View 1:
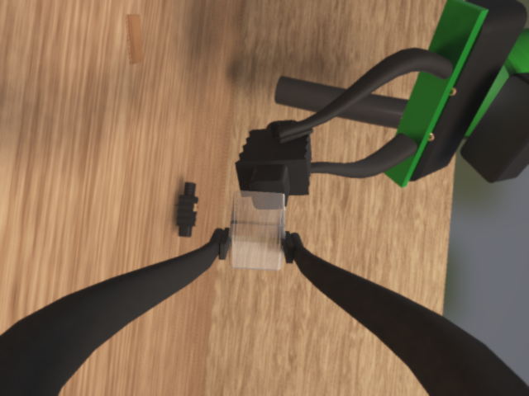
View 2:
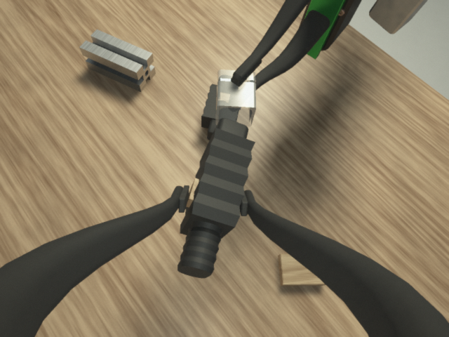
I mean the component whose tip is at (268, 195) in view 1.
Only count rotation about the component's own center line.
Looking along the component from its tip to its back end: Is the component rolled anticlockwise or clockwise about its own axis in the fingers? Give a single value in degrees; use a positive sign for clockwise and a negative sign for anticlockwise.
-13

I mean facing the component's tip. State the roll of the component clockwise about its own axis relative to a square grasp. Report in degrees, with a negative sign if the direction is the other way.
-13

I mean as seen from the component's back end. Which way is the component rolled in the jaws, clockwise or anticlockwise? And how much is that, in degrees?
13° clockwise

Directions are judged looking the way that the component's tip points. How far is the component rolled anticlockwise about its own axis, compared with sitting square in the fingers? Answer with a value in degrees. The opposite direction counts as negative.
-13
